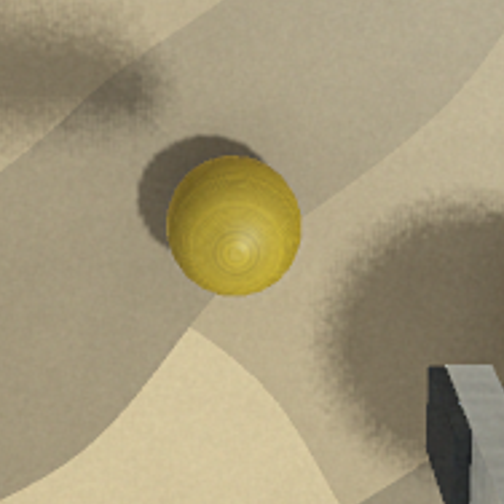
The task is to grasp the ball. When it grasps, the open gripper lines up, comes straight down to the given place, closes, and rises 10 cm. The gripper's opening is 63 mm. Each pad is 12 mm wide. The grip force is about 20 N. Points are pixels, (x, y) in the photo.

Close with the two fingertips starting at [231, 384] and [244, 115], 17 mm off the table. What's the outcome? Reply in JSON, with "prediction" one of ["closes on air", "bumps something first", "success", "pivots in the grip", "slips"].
{"prediction": "success"}
